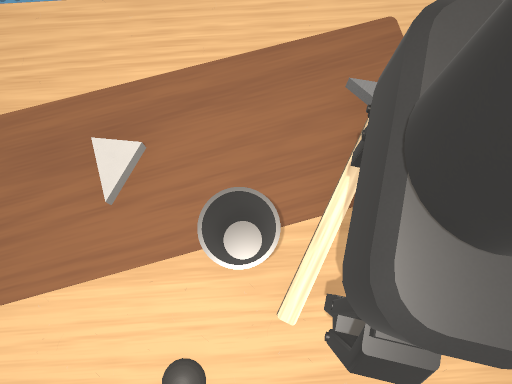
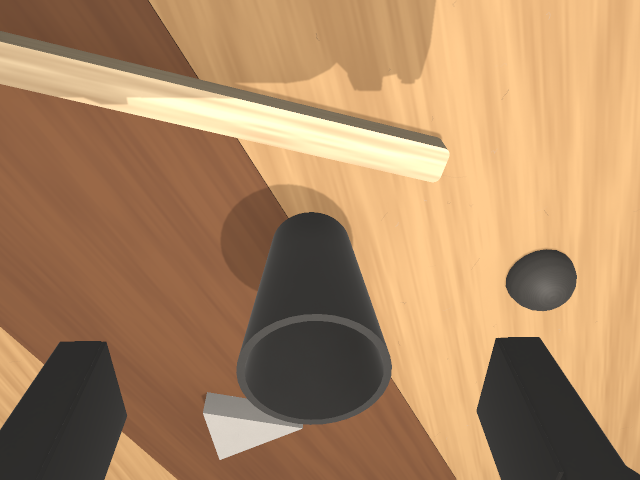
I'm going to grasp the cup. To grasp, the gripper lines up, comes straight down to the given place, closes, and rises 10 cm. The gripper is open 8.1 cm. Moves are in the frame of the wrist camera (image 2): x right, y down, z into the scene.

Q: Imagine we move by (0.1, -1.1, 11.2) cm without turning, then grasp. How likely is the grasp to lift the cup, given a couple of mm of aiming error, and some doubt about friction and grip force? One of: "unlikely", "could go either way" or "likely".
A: could go either way

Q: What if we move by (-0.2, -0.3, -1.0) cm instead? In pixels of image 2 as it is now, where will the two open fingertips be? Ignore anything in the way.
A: (88, 379) and (491, 374)

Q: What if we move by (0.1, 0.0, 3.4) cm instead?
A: (169, 347) and (450, 344)

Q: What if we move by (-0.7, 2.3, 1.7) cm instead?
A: (115, 453) and (434, 448)
